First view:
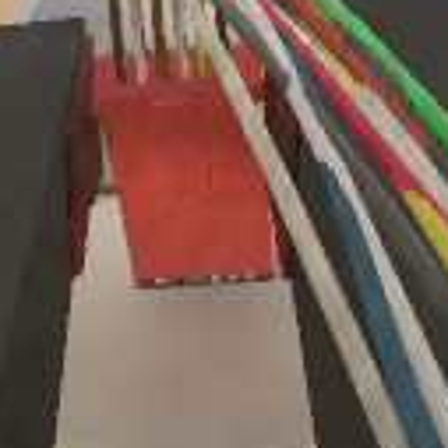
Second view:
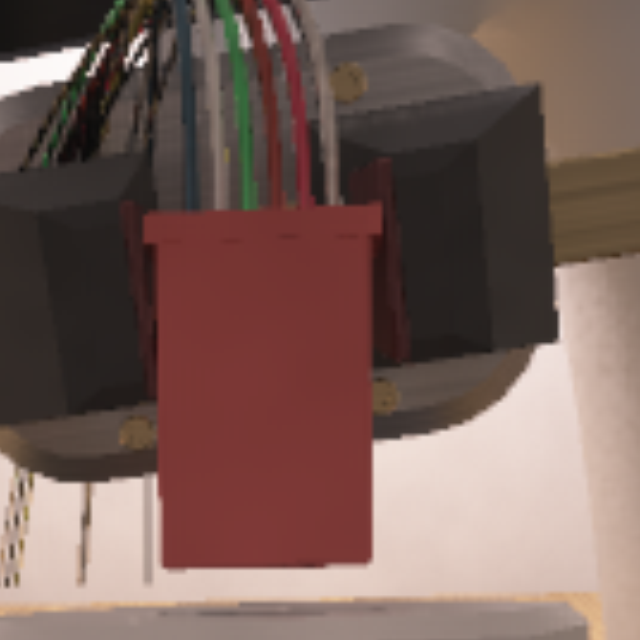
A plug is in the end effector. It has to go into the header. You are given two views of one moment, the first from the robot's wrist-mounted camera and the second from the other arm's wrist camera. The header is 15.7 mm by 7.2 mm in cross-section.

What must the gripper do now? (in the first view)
Move the plug 2 mm away from the viewer. Then slide it straight in.
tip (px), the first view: (203, 255)
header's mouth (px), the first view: (203, 262)
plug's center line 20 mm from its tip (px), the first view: (180, 109)
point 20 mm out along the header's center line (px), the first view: (183, 118)
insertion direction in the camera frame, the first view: [0.16, 0.85, 0.50]
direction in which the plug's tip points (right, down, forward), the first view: [0.18, 0.84, 0.51]
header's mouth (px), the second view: (270, 612)
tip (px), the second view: (265, 567)
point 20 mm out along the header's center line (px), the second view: (264, 327)
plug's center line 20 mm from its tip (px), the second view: (263, 287)
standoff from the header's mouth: 3 mm
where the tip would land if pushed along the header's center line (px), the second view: (266, 611)
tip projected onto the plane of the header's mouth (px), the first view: (206, 277)
